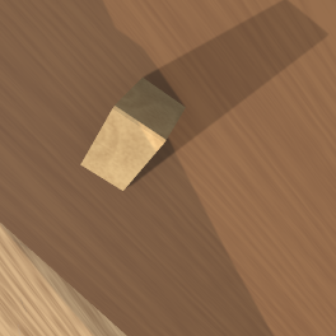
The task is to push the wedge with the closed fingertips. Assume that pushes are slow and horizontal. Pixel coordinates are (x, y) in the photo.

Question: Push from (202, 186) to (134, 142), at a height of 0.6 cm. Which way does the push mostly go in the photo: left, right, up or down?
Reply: left

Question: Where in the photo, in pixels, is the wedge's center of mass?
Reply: (133, 133)

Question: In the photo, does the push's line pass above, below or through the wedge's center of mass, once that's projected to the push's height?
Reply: Below it

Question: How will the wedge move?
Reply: It slides, and turns clockwise by about 35° (seen from above).
